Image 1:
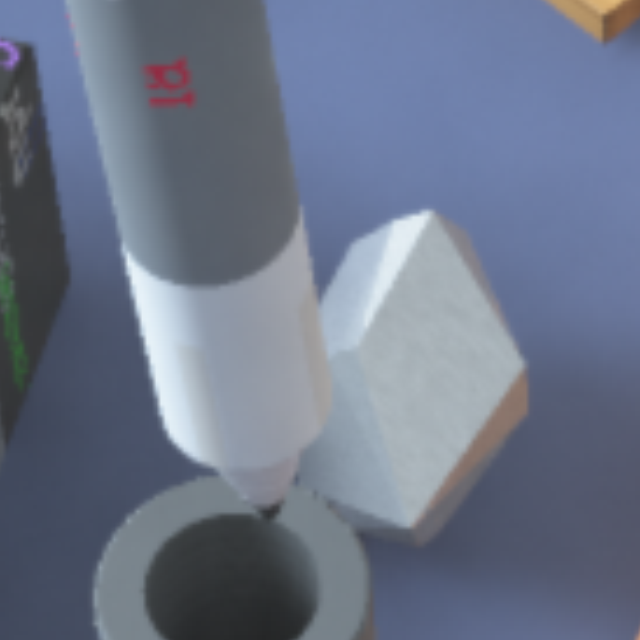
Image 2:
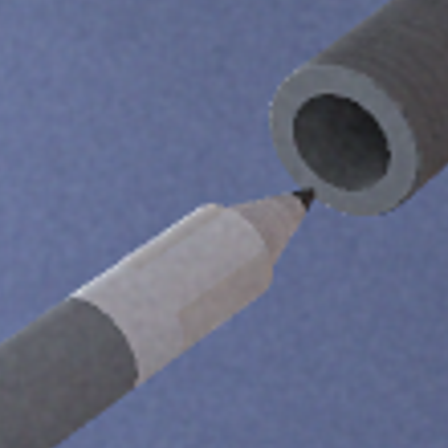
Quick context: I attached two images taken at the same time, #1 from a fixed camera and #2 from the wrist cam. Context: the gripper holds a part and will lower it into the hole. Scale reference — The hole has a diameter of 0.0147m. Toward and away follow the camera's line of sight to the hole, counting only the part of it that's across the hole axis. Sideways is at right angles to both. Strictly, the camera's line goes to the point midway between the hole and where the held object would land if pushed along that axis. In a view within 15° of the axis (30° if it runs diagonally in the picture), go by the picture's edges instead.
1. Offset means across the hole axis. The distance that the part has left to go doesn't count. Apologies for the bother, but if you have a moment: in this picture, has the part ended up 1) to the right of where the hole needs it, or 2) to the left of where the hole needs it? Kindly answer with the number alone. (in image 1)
1

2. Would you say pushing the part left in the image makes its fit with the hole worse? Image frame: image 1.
No

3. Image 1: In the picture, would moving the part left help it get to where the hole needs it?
Yes

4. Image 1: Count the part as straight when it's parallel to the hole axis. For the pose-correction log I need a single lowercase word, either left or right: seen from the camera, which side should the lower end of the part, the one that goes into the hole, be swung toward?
left

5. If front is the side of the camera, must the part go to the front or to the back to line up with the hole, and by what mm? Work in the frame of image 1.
To the back, 0.7 mm.

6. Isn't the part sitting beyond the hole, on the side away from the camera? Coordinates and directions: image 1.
No
